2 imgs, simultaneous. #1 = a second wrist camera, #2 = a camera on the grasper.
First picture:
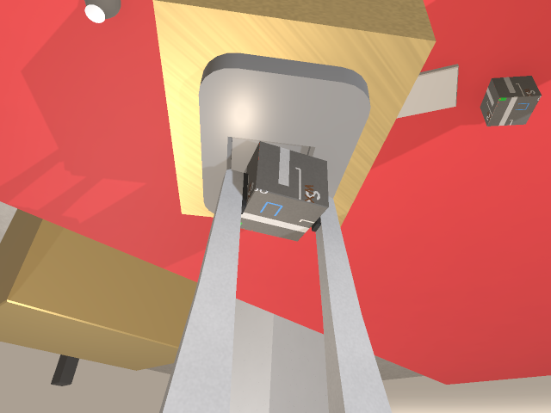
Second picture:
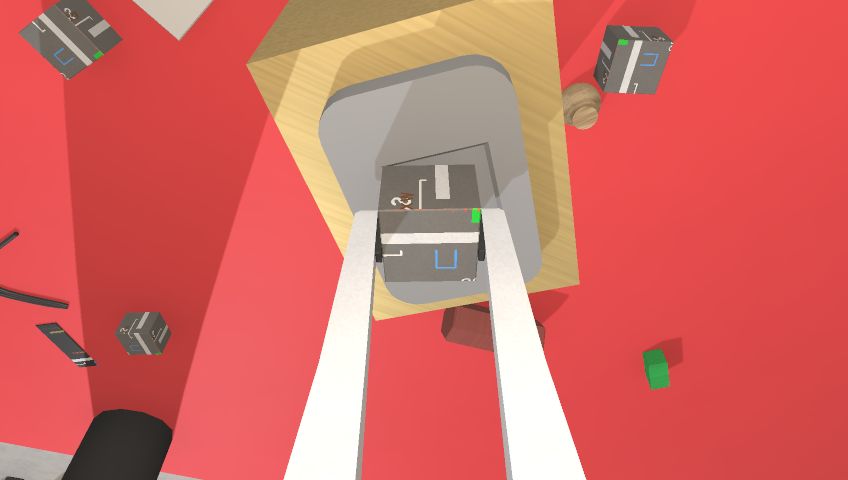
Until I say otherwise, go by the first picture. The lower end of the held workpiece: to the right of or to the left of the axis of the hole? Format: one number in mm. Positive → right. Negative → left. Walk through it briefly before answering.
Leading end at (280, 171), hole at (267, 169)
Gap along the axis ≈ 0.2 mm
Pushed straight in, it lands at (280, 171)
Its miss has a component of 13.7 px right
Scale that way ≈ 2.7 px/mm
Offset = 13.7 / 2.7 = 5.1 mm
=> 5.1
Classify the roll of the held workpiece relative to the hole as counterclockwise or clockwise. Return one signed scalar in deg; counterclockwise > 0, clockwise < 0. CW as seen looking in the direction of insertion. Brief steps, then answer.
Across its leading end, its midline runs from (248, 162) to (311, 180)
Matched to the hole, that would run from (247, 167) to (314, 175)
So it's rolled about 14° clockwise
=> -14
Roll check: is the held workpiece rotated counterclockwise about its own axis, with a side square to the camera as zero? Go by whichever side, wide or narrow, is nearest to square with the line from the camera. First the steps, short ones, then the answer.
Across its leading end, its midline runs from (248, 162) to (311, 180)
Square to the camera, that would run from (246, 170) to (314, 173)
So it's rolled about 20° clockwise
=> No
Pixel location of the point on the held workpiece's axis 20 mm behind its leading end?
(278, 217)
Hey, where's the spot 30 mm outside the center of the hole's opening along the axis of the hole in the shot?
(262, 240)
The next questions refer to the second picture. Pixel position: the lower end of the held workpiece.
(429, 201)
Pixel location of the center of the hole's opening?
(446, 197)
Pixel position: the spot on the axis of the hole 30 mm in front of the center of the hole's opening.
(450, 270)
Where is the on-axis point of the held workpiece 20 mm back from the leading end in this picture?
(430, 247)
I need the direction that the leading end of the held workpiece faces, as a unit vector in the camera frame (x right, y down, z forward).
[0.00, -0.65, 0.76]
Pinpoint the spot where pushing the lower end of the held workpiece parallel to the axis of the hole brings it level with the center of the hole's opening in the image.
(429, 201)
